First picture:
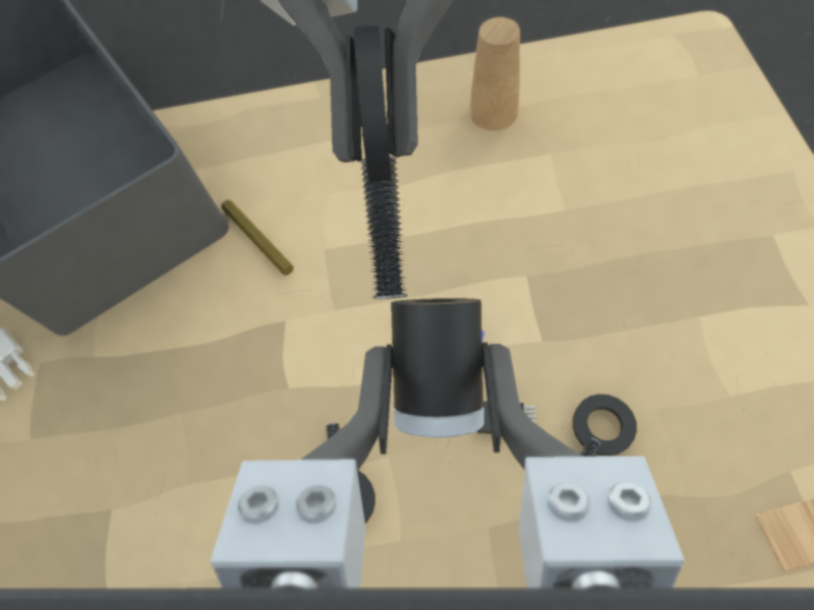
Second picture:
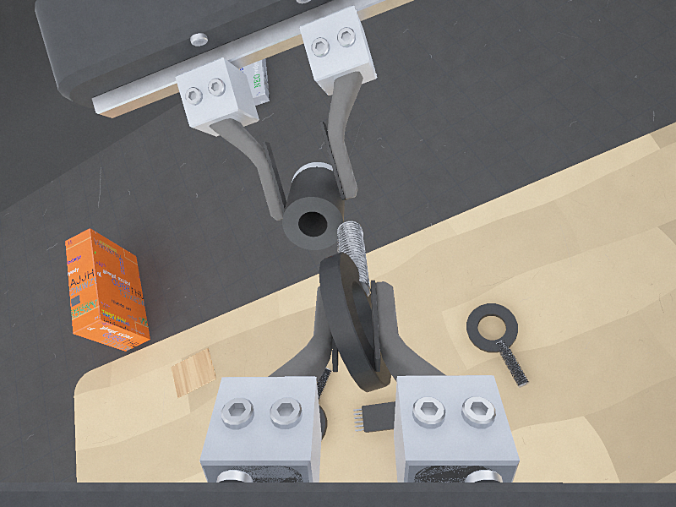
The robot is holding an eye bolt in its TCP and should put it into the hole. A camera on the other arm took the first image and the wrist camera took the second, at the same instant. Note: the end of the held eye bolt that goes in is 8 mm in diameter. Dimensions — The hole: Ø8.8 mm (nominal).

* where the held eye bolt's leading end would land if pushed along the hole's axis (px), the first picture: [390, 300]
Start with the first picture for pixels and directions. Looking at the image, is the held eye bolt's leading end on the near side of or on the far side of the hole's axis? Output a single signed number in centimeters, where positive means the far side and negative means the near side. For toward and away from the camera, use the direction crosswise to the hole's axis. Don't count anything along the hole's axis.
0.6
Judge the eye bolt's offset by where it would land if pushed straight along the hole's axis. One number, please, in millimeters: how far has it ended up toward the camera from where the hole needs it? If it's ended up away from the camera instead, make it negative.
-6 mm
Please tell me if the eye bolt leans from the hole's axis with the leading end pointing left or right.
right
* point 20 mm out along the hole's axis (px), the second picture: [307, 262]
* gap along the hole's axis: 0.1 cm
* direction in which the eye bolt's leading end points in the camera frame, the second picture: [-0.02, -0.55, 0.83]
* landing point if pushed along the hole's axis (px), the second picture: [349, 230]
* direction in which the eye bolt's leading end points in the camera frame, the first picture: [0.08, 0.99, 0.06]
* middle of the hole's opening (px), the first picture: [435, 300]
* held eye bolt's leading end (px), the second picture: [349, 231]
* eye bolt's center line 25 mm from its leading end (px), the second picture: [353, 281]
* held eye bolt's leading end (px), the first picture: [390, 297]
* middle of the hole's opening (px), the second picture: [312, 224]
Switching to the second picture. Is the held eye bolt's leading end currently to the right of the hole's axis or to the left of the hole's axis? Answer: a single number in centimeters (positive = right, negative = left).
1.1
